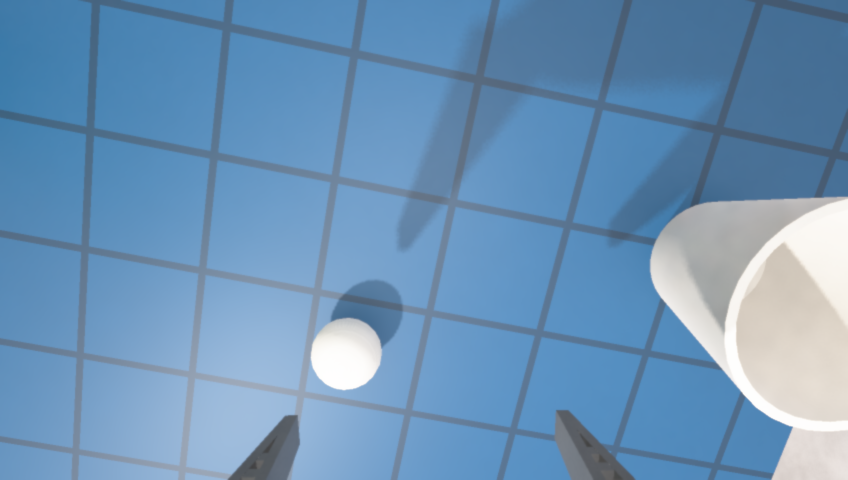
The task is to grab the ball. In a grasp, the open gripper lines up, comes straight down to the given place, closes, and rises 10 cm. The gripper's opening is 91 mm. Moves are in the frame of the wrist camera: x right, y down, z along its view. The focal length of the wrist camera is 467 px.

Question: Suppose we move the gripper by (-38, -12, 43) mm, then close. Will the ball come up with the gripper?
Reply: No.

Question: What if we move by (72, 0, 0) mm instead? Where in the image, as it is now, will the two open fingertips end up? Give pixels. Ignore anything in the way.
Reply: (501, 429) and (757, 424)

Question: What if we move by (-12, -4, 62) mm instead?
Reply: (308, 368) and (494, 365)

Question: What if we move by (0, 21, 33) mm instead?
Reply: (320, 445) and (533, 441)
